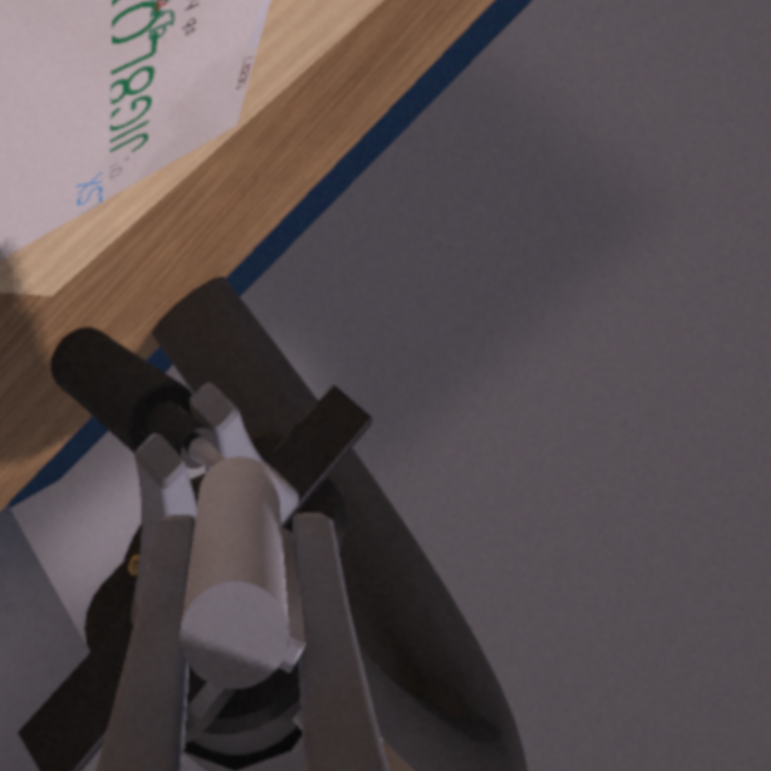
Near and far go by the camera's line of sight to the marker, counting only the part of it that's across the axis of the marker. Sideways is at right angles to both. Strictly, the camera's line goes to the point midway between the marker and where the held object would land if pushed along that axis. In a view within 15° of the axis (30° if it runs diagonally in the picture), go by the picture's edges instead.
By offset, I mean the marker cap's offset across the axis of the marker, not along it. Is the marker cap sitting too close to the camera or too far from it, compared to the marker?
Too close
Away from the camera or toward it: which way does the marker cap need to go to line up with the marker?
away
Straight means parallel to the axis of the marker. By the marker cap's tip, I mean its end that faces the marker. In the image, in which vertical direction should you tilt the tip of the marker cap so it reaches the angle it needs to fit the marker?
Down
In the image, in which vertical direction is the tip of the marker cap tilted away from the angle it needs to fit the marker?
Up
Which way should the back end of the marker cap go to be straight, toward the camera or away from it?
Away from the camera, by 26°.
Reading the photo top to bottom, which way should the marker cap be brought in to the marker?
Toward the top
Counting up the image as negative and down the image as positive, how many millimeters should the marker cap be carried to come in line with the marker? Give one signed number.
-1.9 mm
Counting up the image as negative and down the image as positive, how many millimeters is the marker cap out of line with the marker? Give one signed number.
+1.9 mm
